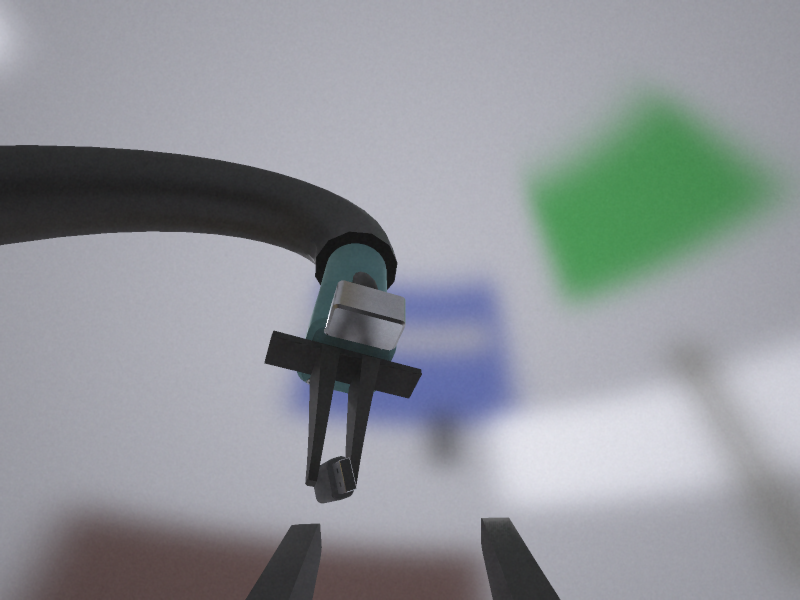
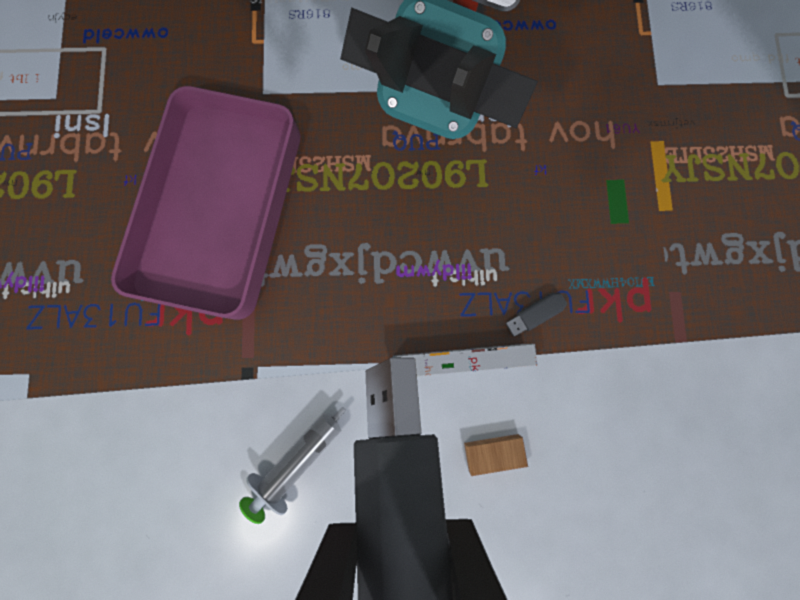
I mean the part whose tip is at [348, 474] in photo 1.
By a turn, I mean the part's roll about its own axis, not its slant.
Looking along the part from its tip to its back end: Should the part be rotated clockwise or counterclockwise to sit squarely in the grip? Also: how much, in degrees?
clockwise, 26.1°

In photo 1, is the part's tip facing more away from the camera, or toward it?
toward
